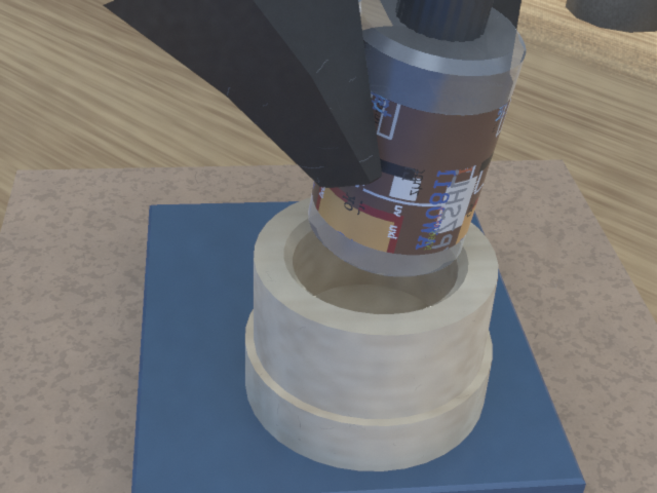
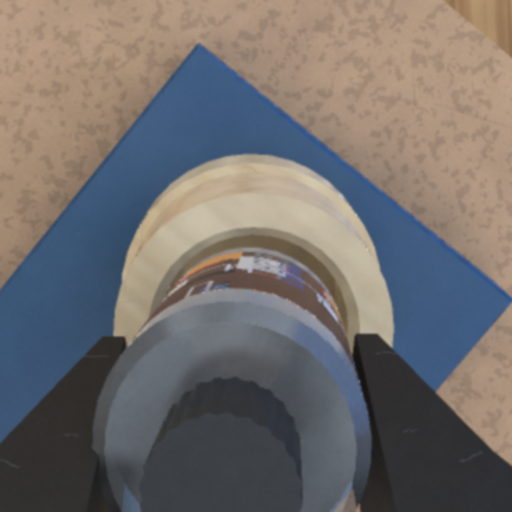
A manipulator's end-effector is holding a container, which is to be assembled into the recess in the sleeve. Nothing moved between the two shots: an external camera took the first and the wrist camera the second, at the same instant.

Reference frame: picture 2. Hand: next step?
Swing the container's tail end 3.4° to the right and 7.1° further from the camera, pivoting on its leading end. Move the container 1 mm further from the camera. Then slide it straight in.
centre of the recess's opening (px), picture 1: (376, 255)
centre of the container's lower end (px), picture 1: (384, 231)
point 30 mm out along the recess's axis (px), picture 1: (386, 136)
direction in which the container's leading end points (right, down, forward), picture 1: [-0.17, 0.78, 0.61]
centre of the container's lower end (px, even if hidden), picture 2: (250, 339)
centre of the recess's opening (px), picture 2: (254, 331)
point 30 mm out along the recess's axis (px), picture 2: (257, 403)
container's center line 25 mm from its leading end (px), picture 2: (242, 382)
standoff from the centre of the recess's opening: 7 mm
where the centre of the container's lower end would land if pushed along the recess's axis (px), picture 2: (249, 326)
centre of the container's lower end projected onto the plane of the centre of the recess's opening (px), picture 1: (381, 255)
